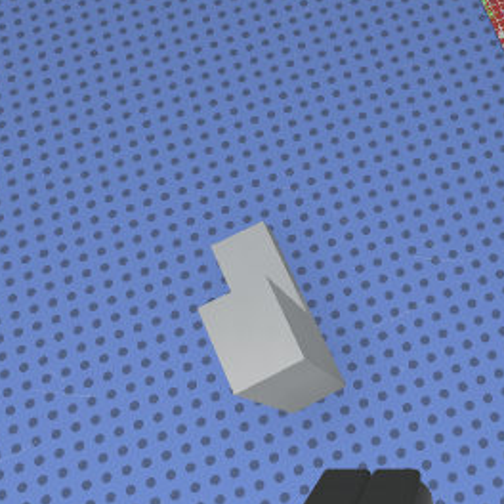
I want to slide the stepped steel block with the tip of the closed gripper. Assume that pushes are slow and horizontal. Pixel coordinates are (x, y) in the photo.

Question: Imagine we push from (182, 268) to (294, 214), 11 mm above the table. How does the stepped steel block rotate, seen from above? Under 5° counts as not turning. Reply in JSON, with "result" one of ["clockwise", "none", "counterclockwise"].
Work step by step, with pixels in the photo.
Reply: In the photo, it goes mostly right.
The center of mass is at (276, 335). Projected to the push's height, it's at (289, 343).
The push's line passes above the center of mass.
Pushing right, above the center of mass, turns it clockwise.
Answer: {"result": "clockwise"}
